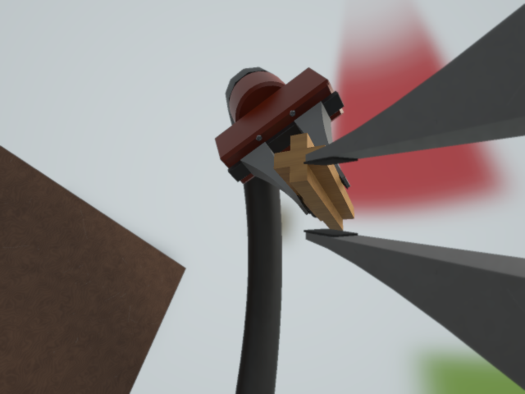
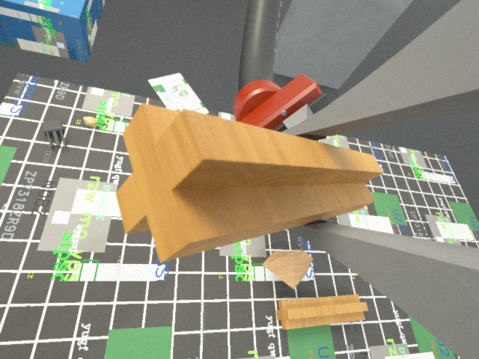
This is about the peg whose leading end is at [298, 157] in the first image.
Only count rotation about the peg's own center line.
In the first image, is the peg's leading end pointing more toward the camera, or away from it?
Toward

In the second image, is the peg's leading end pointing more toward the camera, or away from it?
Away

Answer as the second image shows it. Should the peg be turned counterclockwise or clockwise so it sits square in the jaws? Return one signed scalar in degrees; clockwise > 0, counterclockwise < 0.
31

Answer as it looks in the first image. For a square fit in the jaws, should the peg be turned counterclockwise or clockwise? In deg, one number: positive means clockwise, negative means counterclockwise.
-31
